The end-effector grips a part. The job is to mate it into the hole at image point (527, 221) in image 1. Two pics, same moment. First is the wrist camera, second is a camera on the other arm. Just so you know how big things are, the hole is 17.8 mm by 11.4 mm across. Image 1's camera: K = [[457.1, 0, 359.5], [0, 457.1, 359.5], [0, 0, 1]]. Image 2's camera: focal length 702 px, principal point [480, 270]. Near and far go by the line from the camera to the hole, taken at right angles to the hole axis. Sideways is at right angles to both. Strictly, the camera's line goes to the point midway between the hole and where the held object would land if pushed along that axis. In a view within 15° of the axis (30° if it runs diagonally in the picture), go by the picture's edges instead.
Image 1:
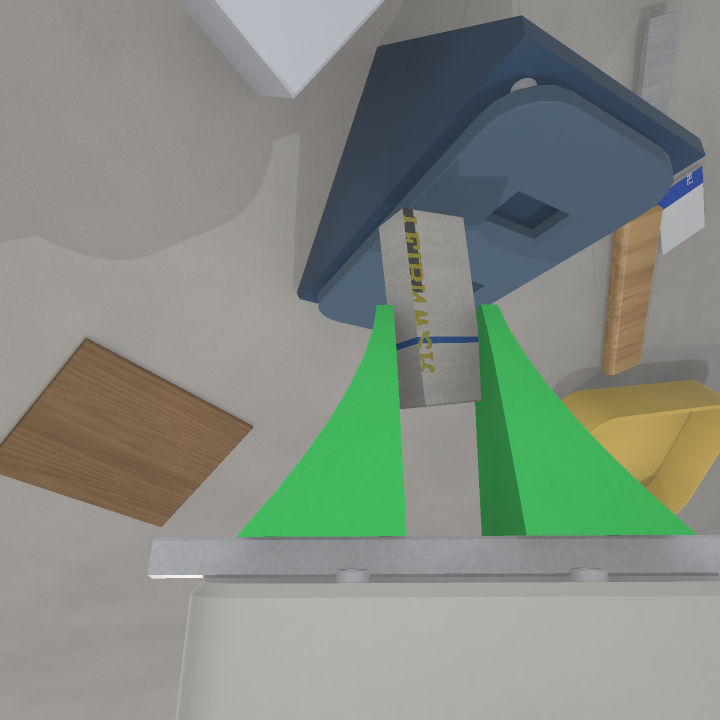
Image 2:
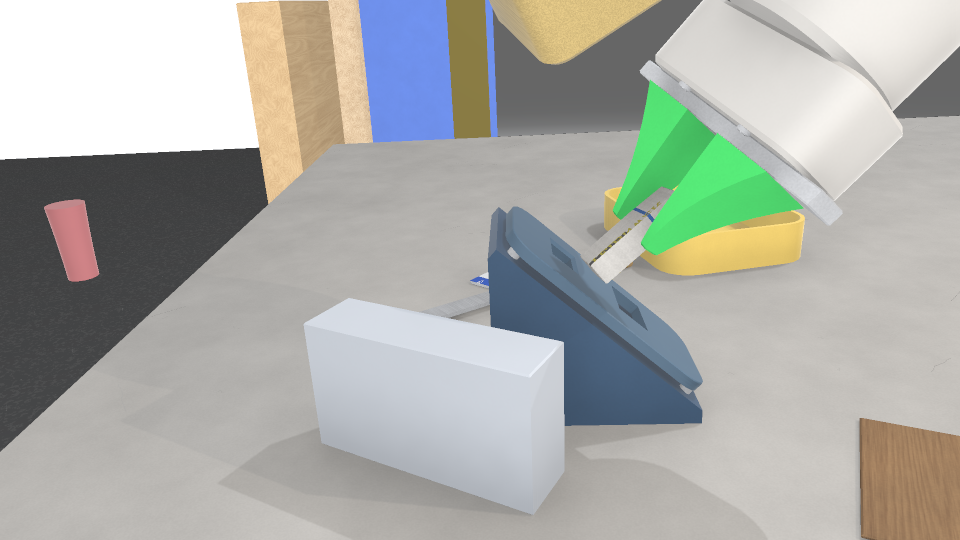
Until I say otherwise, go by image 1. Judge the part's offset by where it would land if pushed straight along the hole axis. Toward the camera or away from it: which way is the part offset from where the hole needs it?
Toward
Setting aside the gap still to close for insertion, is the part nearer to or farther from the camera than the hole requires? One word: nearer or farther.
nearer
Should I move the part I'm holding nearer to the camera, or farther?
I should move it farther.
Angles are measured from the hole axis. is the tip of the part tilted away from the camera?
no
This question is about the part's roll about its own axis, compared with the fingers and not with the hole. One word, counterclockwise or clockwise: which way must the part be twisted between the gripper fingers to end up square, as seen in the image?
counterclockwise
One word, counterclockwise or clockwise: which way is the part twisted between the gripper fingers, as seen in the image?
clockwise
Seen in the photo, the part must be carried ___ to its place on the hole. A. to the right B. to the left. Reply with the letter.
A
